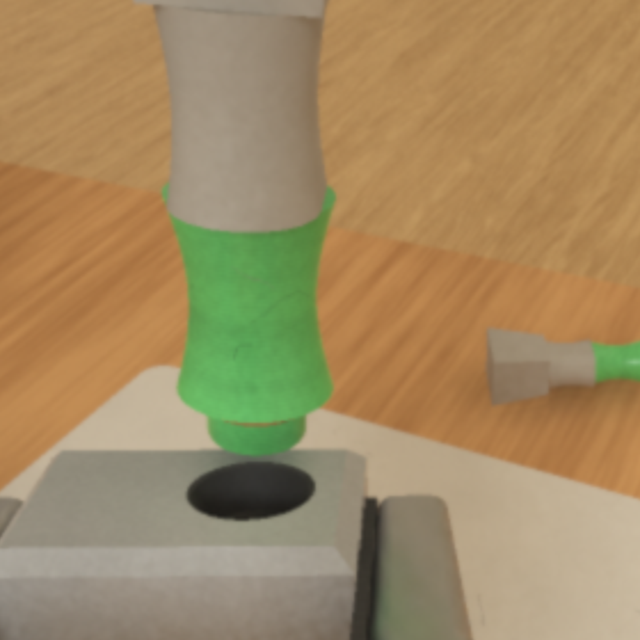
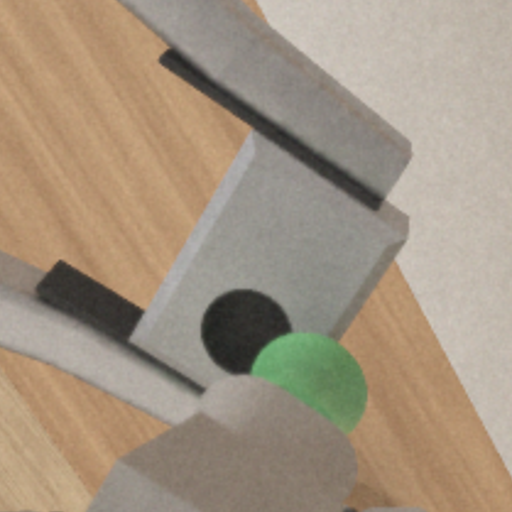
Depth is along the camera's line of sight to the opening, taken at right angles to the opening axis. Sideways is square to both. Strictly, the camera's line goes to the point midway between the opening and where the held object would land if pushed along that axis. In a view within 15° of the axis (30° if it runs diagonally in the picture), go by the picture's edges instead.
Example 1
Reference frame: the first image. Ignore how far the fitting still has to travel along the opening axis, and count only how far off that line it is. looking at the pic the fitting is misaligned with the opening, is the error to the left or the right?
to the right
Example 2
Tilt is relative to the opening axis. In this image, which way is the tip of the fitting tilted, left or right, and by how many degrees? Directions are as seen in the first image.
Left, 3 degrees
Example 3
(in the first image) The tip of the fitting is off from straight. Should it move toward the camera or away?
toward
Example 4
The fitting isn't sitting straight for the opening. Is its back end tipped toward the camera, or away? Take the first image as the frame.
Toward
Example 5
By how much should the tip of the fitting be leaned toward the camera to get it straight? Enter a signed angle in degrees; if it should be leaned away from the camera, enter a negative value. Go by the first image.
5°
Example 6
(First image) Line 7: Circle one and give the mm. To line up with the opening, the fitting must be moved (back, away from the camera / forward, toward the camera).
Forward, toward the camera, 12.4 mm
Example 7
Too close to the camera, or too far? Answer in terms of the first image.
Too far.
